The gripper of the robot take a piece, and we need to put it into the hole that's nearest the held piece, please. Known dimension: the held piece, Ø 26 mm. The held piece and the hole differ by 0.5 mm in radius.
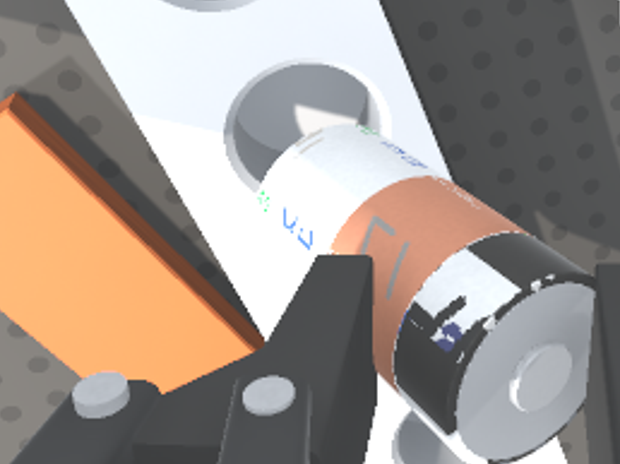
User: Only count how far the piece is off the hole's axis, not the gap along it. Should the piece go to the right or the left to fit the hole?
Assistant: It should go to the left.
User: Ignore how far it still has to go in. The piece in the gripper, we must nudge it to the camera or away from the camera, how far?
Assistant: Away from the camera, 1.8 mm.
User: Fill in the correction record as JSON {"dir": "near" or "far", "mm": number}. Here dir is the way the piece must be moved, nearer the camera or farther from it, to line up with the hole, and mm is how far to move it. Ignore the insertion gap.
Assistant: {"dir": "far", "mm": 1.8}
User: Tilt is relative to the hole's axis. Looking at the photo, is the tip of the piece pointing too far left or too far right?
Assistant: It's pointing too far left.
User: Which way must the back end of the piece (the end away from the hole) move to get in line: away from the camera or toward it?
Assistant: Toward it
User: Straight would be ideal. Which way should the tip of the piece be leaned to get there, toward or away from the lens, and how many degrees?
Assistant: Away from the lens, 3.9°
